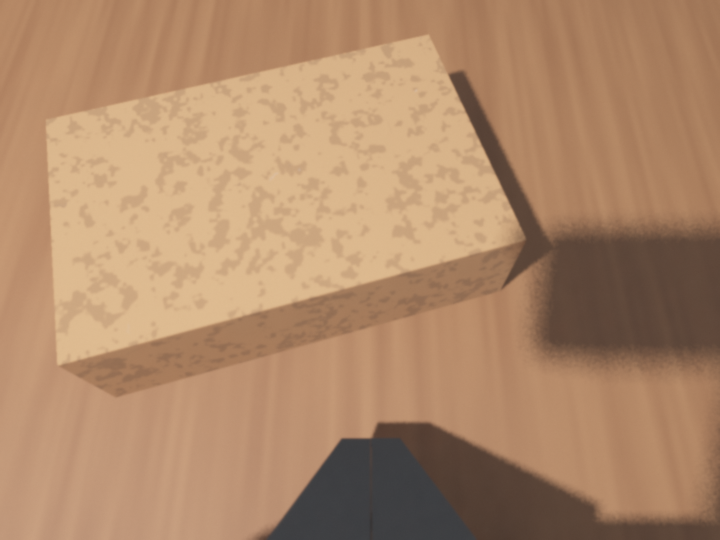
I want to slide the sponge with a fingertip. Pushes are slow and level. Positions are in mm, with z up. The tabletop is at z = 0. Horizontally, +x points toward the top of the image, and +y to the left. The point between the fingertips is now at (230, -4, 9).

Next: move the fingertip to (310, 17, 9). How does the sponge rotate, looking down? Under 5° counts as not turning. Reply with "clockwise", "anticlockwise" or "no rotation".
anticlockwise
